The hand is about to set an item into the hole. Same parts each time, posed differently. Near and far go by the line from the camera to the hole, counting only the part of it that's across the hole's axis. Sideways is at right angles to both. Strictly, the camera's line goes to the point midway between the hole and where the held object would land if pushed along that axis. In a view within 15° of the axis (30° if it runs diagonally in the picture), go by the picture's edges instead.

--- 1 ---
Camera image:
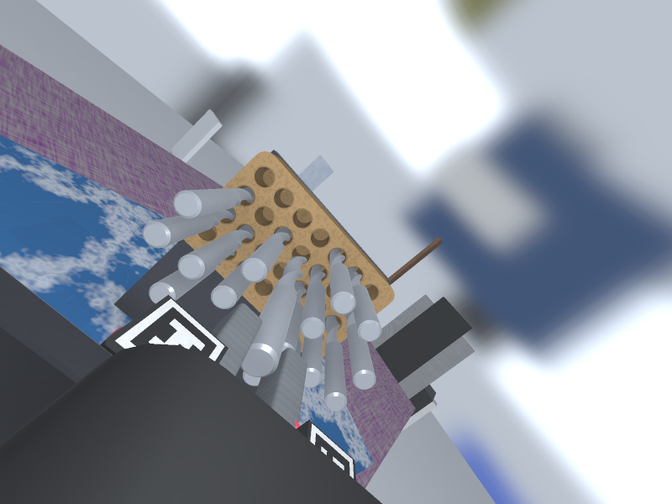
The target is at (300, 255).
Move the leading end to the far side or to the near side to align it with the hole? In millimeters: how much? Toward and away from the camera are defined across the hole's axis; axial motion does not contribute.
far side, 2.0 mm

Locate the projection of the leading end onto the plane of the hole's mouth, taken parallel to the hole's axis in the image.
(301, 253)

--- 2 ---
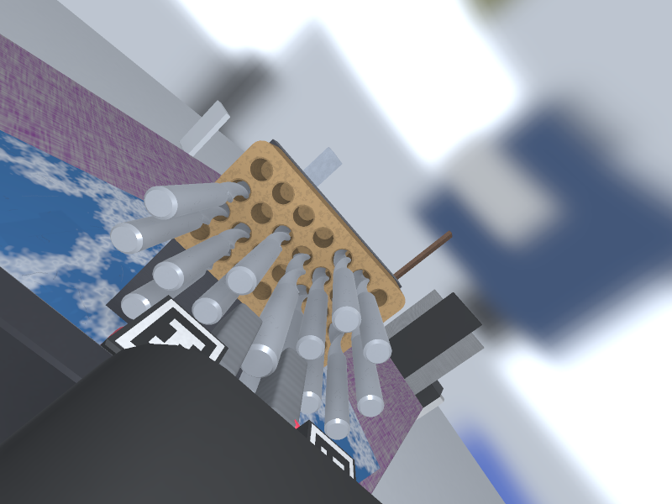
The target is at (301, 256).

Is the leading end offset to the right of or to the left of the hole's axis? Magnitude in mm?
0.0 mm

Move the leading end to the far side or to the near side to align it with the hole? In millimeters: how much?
0.0 mm

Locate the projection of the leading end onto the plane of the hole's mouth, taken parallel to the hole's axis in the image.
(301, 256)

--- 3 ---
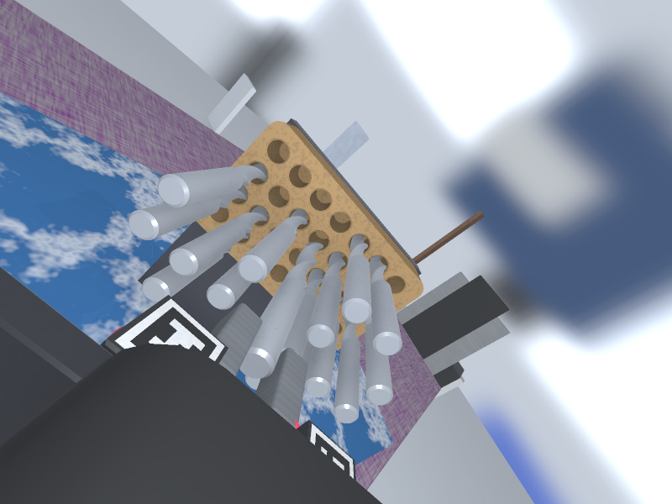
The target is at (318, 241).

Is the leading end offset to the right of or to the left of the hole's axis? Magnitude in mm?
left, 0.8 mm

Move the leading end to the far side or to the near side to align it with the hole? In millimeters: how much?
near side, 3.1 mm

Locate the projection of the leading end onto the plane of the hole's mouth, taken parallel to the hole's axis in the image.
(315, 244)

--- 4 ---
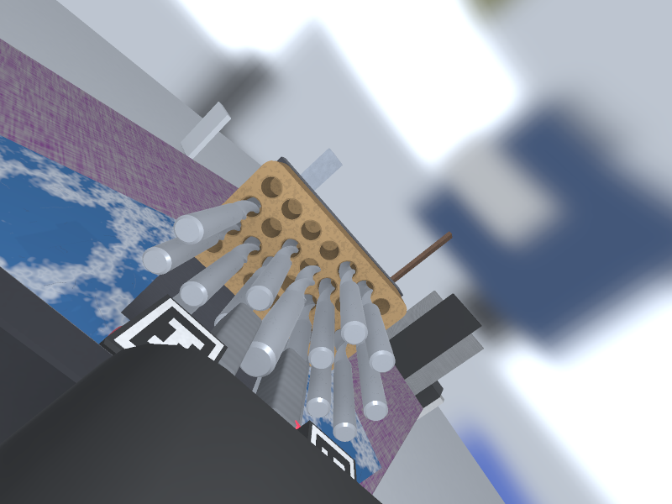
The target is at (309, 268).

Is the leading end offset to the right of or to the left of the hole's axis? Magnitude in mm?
right, 2.5 mm

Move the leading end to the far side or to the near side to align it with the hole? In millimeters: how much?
far side, 3.4 mm

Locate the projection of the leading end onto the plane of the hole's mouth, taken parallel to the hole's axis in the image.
(313, 265)

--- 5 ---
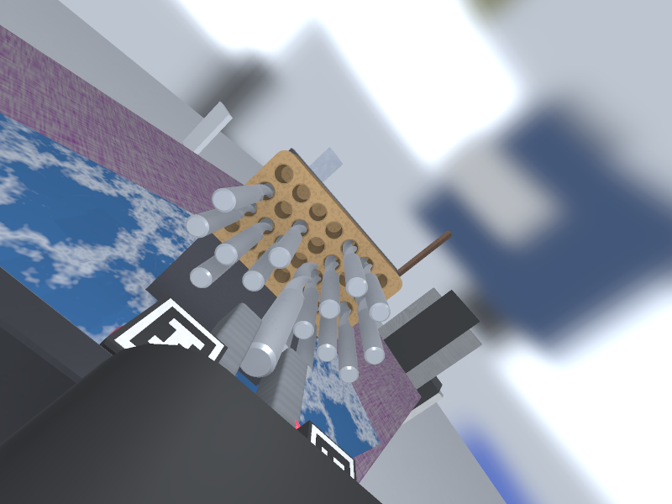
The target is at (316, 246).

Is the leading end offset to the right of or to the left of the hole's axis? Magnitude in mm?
left, 0.3 mm

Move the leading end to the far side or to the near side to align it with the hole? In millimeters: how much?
near side, 4.4 mm

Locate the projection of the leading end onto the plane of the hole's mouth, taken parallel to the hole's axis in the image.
(314, 251)

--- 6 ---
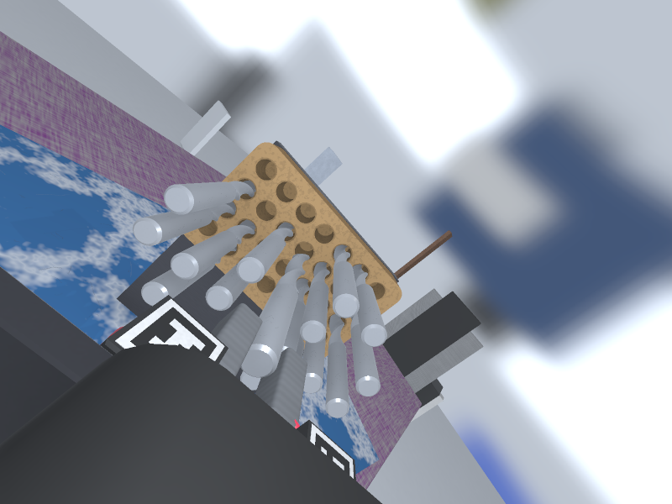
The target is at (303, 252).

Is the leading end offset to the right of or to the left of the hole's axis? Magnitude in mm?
left, 0.4 mm

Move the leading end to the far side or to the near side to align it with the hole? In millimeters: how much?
near side, 0.8 mm

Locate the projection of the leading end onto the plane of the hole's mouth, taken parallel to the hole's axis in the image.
(303, 252)

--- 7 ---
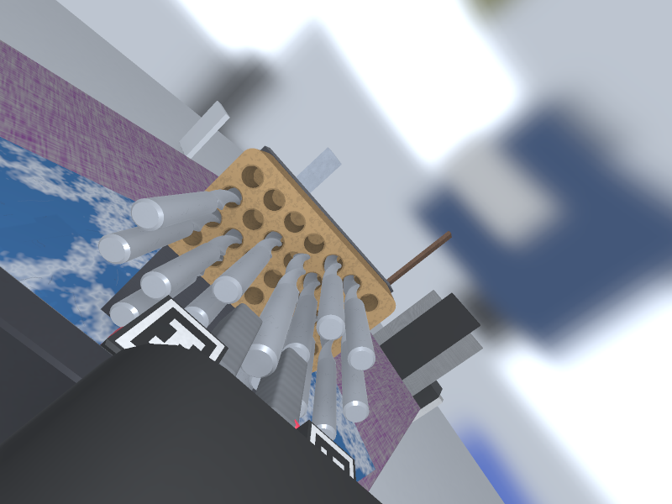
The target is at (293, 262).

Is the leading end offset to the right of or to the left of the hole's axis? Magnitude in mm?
right, 3.9 mm

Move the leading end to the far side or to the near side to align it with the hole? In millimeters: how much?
far side, 6.7 mm

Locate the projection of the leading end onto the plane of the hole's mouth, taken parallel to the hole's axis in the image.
(302, 256)

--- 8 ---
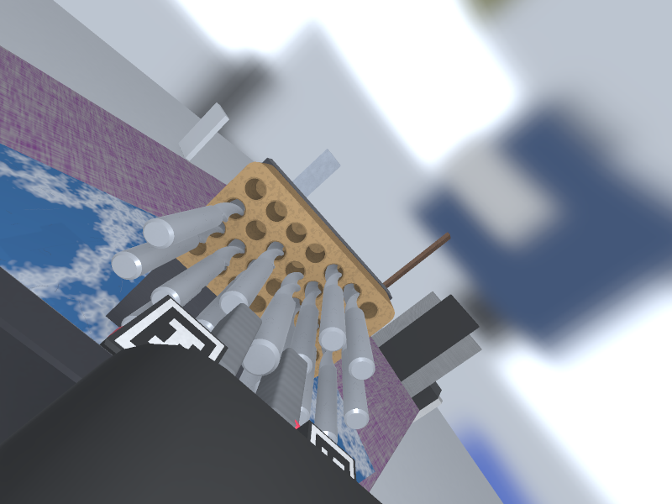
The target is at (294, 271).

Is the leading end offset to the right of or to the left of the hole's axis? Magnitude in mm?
right, 1.7 mm

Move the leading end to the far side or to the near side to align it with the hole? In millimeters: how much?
near side, 1.0 mm

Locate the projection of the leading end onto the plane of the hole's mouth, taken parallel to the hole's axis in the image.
(296, 273)
